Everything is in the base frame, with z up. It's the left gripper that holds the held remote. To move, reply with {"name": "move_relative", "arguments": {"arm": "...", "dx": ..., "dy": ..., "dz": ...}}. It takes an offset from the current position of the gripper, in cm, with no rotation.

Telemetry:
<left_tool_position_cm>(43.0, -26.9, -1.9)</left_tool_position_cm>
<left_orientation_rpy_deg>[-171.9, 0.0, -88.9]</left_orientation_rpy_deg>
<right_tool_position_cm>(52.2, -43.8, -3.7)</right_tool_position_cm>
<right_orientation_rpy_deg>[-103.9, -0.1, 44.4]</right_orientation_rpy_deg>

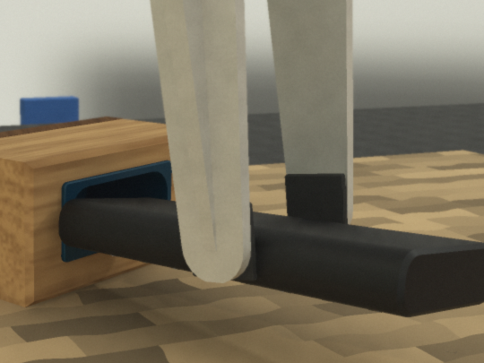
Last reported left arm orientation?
[-171.9, 0.0, -88.9]
